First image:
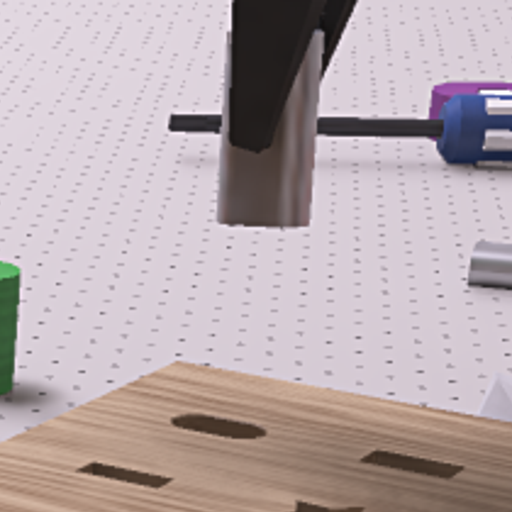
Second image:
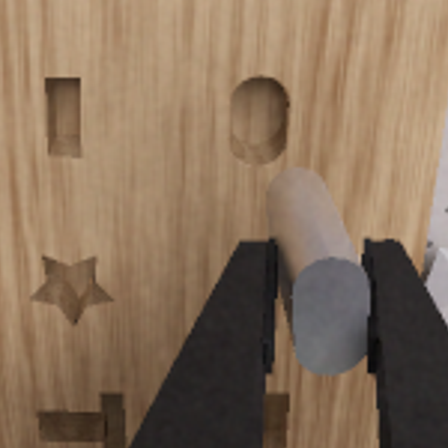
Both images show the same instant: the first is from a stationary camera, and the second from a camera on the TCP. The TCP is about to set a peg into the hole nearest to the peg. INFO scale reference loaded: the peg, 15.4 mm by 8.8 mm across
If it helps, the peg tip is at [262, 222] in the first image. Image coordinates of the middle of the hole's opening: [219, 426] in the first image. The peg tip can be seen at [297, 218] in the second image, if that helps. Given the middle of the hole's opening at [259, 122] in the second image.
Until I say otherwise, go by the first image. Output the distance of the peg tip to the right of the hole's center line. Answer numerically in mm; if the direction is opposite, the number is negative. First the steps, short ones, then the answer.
Tip at [262, 222], hole at [219, 426]
Gap along the axis ≈ 33.4 mm
Pushed straight in, it lands at [239, 423]
Its miss has a component of 19.5 px to the right
Scale that way ≈ 6.0 px/mm
Offset = 19.5 / 6.0 = 3.2 mm
Answer: 3.2
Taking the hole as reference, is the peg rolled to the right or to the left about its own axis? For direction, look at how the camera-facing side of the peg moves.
right
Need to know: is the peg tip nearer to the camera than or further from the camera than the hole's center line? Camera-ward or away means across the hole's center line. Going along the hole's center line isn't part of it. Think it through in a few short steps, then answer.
The first image: tip at [262, 222], hole at [219, 426]
The second image: tip at [297, 218], hole at [259, 122]
Let g be the gap along the axis, d the offset away from the first image's camera, and s the offset to the right in the first image
s ≈ 3.2 mm
In the first image it looks 32.9 mm out along the axis: 0.96 g + 0.28 d = 32.9
In the second image it looks 3.3 mm across the axis (right is positive): 0.98 d + 0.21 s = 3.3
Solving: g = 33.5 mm, d = 2.7 mm
Answer: further
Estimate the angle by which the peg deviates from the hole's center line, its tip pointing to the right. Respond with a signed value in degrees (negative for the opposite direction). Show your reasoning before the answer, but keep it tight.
Tip at [262, 222]
10 mm back along its center line: [266, 159]
If it were straight, that would be at [269, 159]
The difference has a component of 3.1 px to the left
At about 6.3 px/mm, that's 3.1 / 6.3 = 0.5 mm
Its rear end leans asin(0.5 / 10) = 3° that way, so its tip points to the right
Answer: 3
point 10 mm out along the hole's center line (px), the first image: [226, 367]
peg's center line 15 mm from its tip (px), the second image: [312, 263]
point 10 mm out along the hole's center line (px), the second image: [262, 143]
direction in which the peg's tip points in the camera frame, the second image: [-0.17, -0.44, 0.88]
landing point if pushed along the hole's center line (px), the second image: [279, 133]
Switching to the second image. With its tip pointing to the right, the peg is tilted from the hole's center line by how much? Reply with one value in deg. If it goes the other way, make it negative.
-3
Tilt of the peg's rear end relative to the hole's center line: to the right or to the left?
right
